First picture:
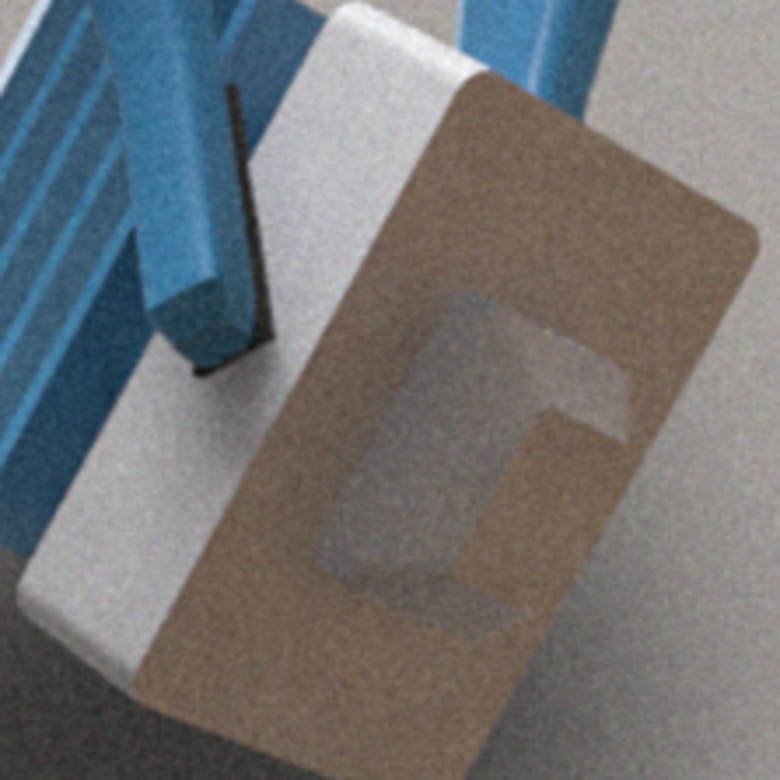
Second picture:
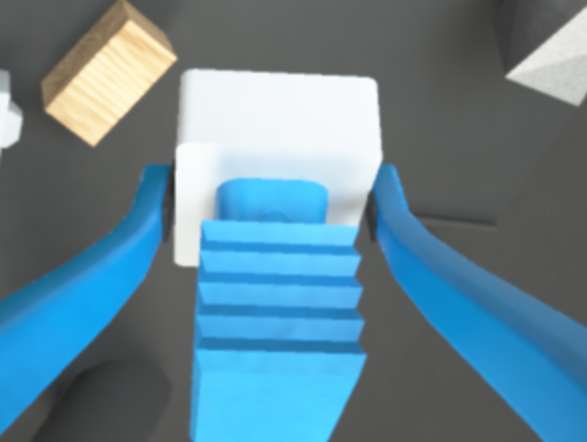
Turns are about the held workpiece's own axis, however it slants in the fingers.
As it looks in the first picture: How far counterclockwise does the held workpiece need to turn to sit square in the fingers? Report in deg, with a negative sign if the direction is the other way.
-5
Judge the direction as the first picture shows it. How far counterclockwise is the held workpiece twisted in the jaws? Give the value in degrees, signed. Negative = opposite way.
5
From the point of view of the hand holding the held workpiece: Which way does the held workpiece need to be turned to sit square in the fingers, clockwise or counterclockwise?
counterclockwise
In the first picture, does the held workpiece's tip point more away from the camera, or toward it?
toward
